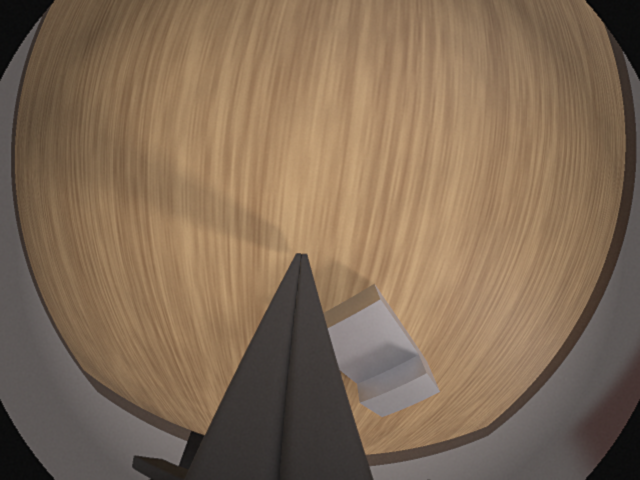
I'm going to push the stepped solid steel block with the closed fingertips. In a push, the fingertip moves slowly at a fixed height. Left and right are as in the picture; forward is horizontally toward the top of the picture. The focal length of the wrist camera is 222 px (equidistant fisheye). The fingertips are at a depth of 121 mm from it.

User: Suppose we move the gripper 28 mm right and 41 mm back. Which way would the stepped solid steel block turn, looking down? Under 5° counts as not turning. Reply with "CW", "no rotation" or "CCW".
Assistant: no rotation

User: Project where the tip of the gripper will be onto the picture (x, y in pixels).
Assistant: (348, 317)

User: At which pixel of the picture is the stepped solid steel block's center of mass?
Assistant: (384, 365)

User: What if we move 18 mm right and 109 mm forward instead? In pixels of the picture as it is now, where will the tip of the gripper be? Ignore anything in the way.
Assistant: (336, 55)
